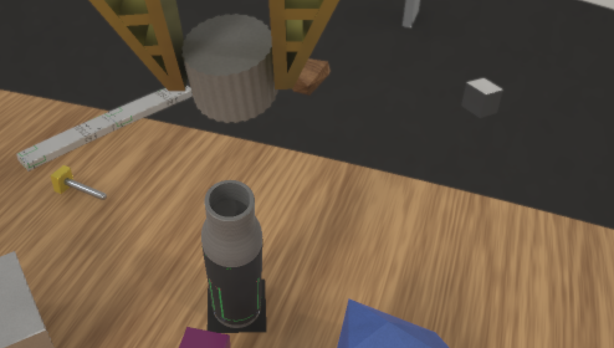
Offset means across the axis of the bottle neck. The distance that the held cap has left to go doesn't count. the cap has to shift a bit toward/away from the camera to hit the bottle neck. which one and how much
away, 2 mm
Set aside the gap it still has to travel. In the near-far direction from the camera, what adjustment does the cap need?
Move it farther from the camera.
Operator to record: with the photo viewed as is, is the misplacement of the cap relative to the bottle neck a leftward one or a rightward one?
Rightward
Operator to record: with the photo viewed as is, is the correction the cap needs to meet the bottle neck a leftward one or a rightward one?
Leftward
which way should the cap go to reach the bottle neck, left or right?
left
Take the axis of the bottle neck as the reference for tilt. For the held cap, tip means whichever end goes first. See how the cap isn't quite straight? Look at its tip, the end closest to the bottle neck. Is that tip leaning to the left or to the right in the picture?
Right
